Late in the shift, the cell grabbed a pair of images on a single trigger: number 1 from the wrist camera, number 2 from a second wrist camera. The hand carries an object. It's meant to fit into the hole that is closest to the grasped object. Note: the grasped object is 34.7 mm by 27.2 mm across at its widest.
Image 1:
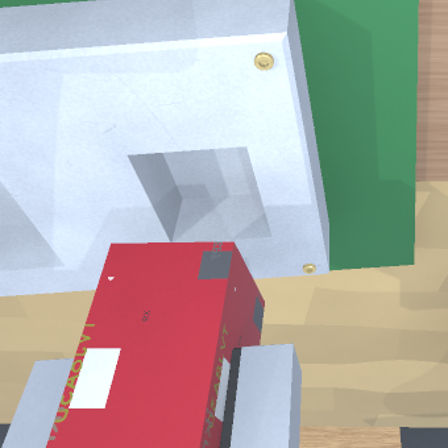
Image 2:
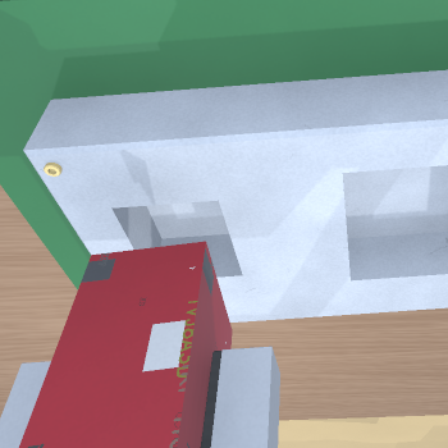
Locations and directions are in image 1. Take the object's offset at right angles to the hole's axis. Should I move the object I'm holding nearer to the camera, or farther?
I should move it nearer.

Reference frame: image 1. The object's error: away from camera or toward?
Away from the camera.

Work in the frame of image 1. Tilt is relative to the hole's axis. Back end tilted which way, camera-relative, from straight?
Away from the camera.

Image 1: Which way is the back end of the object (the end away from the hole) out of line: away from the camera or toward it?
Away from the camera

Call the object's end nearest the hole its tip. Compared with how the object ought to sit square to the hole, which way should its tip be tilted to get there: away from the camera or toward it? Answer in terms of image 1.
Away from the camera

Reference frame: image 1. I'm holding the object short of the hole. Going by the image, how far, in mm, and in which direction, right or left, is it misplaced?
1.2 mm, right

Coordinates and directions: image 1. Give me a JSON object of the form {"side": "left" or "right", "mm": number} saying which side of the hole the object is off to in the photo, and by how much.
{"side": "right", "mm": 1.2}
